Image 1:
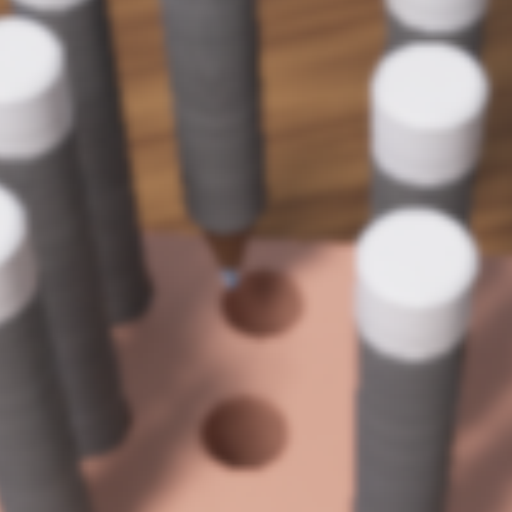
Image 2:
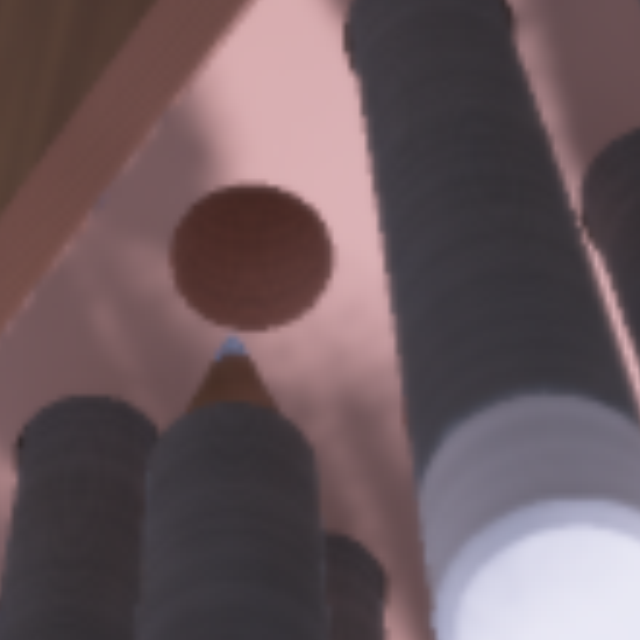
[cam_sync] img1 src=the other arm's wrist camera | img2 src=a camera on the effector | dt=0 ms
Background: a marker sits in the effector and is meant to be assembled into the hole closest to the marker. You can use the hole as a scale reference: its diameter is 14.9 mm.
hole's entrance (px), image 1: (262, 303)
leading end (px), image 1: (231, 283)
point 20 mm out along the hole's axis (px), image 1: (258, 232)
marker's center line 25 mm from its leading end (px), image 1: (224, 189)
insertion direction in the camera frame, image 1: [0.03, 0.53, 0.85]
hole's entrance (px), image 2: (251, 258)
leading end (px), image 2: (232, 342)
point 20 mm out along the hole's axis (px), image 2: (253, 364)
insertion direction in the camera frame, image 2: [0.00, -0.56, 0.83]
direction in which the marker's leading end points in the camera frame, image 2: [0.00, -0.56, 0.83]
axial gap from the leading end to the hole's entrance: 7.3 mm
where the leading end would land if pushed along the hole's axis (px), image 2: (232, 304)
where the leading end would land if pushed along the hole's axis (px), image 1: (233, 308)

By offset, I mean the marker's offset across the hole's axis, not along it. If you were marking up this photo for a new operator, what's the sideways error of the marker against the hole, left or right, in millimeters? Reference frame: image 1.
Left, 5.0 mm

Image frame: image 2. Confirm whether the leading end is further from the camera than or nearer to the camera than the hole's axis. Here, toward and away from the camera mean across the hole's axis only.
further
